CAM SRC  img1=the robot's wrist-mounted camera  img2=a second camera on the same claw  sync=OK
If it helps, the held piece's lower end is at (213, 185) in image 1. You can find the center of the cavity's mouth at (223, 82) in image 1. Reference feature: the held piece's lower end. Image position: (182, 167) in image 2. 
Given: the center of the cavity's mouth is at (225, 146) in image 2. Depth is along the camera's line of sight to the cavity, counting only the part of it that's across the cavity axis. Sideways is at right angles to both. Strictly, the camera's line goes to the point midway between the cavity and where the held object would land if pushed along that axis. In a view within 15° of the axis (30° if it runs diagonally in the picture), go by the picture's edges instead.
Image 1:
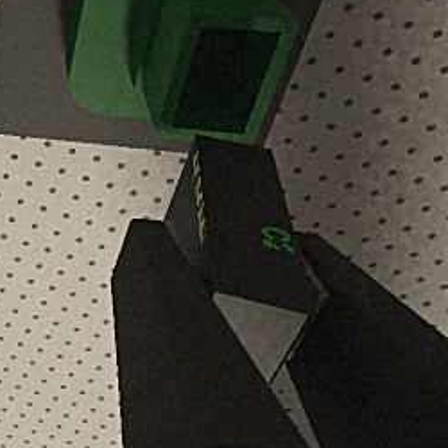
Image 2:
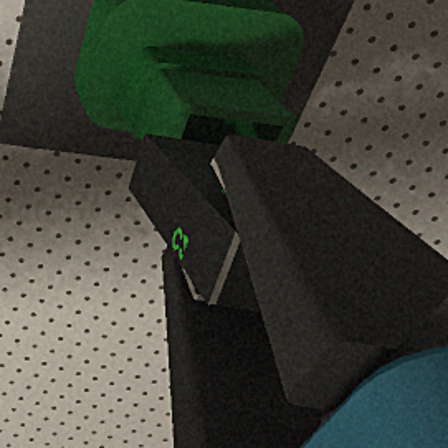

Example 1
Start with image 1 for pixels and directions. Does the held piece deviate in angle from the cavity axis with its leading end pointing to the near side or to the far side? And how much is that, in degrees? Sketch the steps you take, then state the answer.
Leading end at (213, 185)
30 mm back along its center line: (224, 264)
If it were straight, that would be at (248, 268)
The difference has a component of 10.6 px to the near side
At about 3.77 px/mm, that's 10.6 / 3.77 = 2.8 mm
Its tail end leans asin(2.8 / 30) = 5° that way, so its leading end points to the far side
=> Far side, 5°
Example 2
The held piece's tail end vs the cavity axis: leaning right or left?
Left
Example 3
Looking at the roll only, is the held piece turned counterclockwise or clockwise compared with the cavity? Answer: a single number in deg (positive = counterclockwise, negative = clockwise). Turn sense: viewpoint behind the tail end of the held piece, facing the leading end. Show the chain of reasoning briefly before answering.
Across its leading end, its midline runs from (182, 178) to (246, 192)
Matched to the cavity, that would run from (181, 179) to (246, 191)
So it's rolled about 2° clockwise
=> -2
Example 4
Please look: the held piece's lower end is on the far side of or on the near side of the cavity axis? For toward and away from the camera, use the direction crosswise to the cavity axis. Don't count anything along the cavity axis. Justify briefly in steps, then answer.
Image 1: leading end at (213, 185), cavity at (223, 82)
Image 2: leading end at (182, 167), cavity at (225, 146)
Let g be the gap along the axis, d the offset away from image 1's camera, and s the offset to the right in image 1
s ≈ -11.5 mm
In image 1 it looks 21.0 mm out along the axis: 0.5 g + 0.86 d + 0.05 s = 21.0
In image 2 it looks -1.3 mm out along the axis: 0.6 g - 0.18 d + 0.78 s = -1.3
Solving: g = 17.3 mm, d = 15.0 mm
=> Far side
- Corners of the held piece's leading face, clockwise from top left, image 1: (198, 136), (265, 149), (228, 231), (167, 217)
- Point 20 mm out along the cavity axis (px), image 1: (245, 122)
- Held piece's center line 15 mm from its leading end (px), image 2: (204, 191)
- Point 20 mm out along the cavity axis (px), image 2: (254, 183)
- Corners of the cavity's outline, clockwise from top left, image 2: (189, 114), (283, 126), (260, 177), (170, 165)
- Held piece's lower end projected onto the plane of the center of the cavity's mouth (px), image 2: (163, 136)
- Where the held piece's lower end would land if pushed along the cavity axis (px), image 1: (198, 147)
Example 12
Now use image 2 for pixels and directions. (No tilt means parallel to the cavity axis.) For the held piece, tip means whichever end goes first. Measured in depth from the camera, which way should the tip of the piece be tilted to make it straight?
Toward the camera
